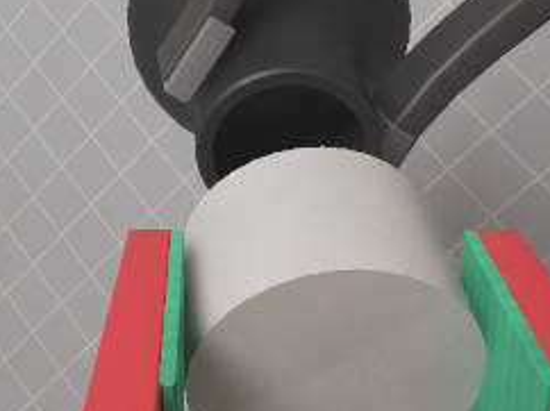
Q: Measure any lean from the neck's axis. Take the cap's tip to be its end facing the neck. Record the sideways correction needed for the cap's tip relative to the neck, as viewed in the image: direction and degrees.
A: Right, 2°
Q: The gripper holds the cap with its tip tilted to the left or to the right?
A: The tip is tilted to the left.
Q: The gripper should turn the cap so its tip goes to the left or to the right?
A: So the tip goes to the right.
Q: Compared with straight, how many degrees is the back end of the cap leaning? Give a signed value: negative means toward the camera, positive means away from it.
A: +5°
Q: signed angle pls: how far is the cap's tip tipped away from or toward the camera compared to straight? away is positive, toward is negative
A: -5°
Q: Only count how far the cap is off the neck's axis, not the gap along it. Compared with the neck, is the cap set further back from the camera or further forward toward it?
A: Further forward
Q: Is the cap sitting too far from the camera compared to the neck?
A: No
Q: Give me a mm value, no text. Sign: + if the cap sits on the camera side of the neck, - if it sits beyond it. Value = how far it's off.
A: 2.7
